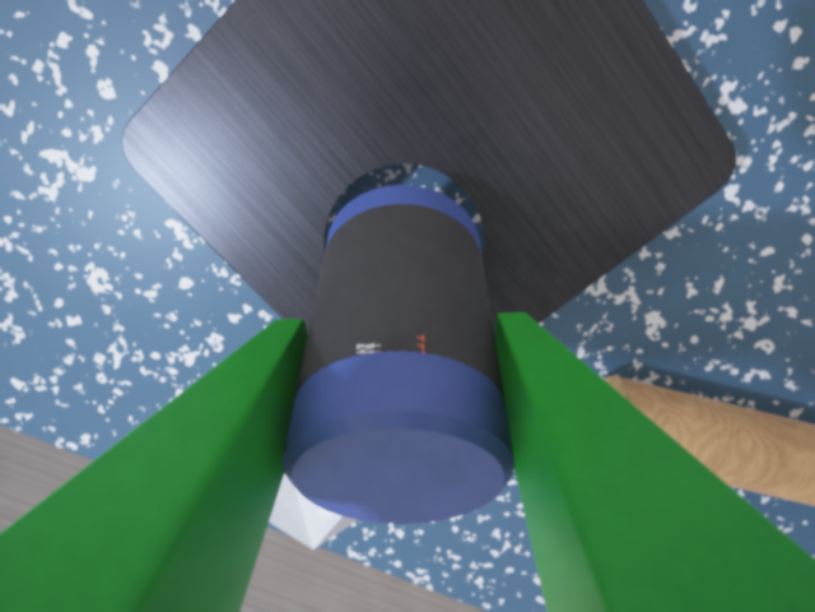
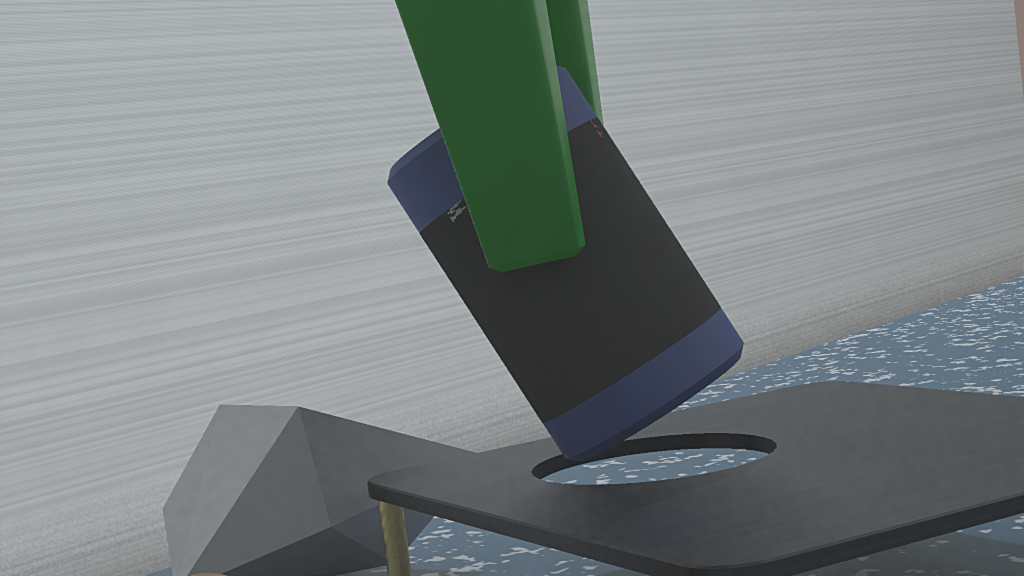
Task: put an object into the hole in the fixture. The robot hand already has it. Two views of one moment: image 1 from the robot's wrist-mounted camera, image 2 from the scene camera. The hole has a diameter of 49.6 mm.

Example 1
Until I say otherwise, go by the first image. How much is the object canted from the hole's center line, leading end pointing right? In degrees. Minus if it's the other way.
-1
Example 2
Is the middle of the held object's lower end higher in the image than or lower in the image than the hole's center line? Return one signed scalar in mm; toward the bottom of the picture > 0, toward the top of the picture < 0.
-2.4
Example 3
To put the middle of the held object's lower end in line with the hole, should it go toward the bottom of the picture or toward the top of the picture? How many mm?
down, 2.4 mm
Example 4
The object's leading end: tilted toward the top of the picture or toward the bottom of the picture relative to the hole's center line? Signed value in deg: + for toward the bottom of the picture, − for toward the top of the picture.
-26
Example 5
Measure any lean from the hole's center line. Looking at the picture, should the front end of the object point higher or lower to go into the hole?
lower
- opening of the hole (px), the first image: (404, 248)
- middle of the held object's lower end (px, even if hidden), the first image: (403, 247)
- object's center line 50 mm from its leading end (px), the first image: (400, 394)
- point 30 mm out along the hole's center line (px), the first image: (399, 273)
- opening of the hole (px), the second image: (653, 457)
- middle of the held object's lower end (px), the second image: (659, 408)
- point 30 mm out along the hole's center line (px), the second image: (636, 310)
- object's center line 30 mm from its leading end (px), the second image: (577, 282)
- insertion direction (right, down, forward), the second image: [0.12, 0.99, 0.08]
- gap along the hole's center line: 9.9 mm
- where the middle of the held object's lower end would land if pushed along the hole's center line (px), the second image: (665, 456)
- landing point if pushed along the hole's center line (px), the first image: (404, 240)
